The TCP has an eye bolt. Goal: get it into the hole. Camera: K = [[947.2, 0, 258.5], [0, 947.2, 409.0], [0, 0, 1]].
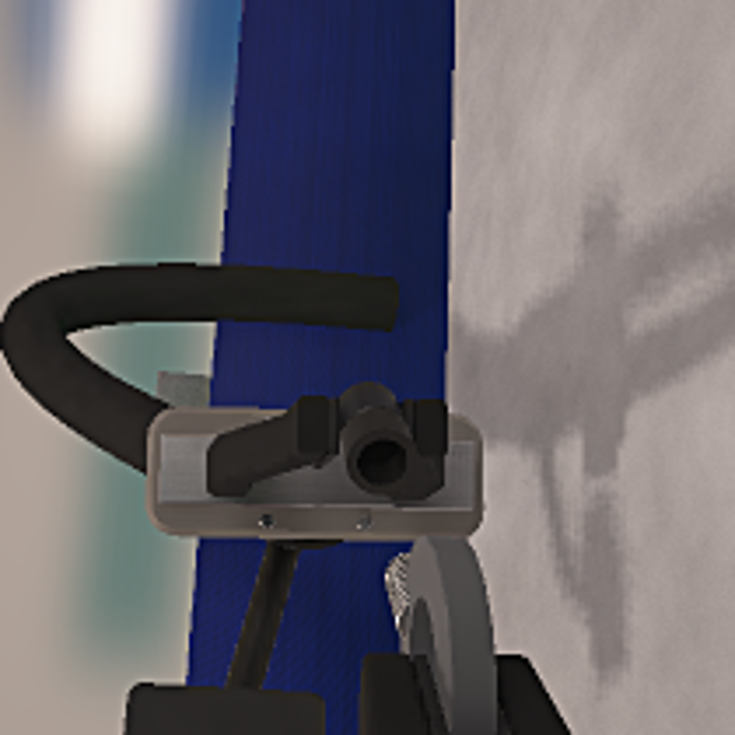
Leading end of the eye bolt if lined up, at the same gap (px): (402, 527)
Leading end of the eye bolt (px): (412, 575)

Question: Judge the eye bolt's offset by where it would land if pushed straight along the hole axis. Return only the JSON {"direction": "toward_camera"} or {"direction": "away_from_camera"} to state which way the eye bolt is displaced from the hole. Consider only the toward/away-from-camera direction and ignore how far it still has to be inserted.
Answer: {"direction": "away_from_camera"}

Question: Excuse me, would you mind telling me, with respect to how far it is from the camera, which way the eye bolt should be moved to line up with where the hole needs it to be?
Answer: Nearer the camera
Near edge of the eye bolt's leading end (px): (405, 552)
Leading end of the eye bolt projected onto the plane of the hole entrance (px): (391, 505)
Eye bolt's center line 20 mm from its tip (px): (431, 639)

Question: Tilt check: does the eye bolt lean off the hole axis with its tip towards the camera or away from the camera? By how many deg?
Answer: 1° away
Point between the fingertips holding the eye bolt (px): (443, 690)
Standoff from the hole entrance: 27 mm
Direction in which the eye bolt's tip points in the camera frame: [0.00, -0.35, 0.94]
